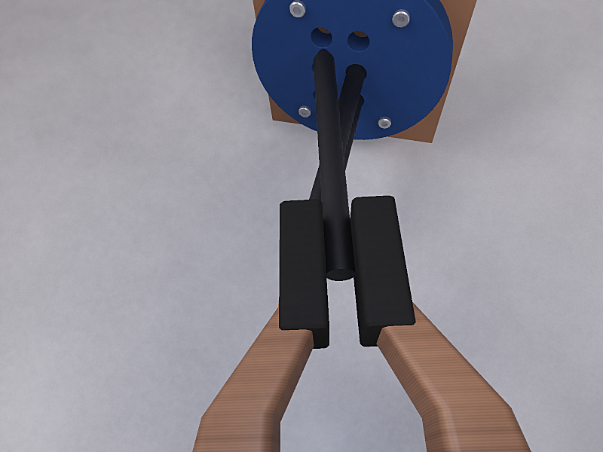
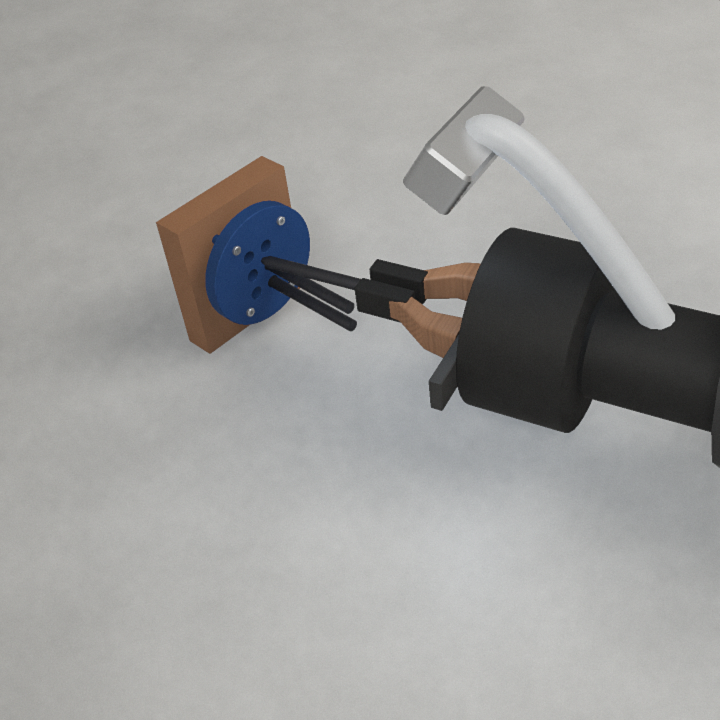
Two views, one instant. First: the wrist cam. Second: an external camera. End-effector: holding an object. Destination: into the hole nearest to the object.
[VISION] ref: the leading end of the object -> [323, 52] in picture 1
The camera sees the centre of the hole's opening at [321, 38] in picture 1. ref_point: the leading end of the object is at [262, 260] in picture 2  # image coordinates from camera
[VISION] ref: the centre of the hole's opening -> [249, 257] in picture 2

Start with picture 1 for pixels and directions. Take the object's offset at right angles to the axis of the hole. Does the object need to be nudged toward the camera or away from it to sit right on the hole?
Away from it
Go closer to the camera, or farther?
Farther.
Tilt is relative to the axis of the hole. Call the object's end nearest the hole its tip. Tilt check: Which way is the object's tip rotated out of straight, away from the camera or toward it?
The tip is rotated 5° away from the camera.
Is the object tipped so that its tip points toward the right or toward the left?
Its tip points toward the left.
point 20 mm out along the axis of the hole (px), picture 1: [305, 80]
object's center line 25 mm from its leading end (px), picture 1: [327, 112]
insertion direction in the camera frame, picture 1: [0.25, -0.84, 0.48]
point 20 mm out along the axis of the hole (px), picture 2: [276, 272]
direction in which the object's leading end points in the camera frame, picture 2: [-0.88, -0.25, 0.39]
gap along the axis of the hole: 7.6 mm
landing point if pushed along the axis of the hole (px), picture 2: [252, 254]
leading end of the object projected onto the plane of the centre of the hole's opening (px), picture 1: [328, 37]
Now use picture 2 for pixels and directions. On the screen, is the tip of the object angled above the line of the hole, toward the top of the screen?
No
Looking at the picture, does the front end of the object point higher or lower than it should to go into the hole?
lower
